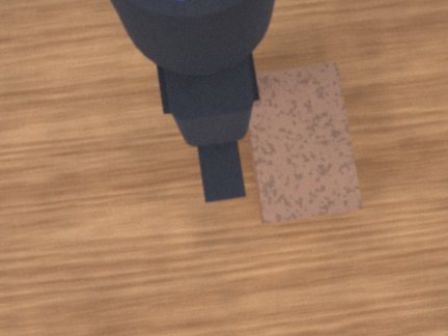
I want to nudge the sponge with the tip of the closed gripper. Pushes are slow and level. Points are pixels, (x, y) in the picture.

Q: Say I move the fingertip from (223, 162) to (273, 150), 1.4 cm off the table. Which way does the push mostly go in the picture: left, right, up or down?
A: right

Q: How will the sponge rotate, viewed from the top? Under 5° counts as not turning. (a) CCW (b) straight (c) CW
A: b
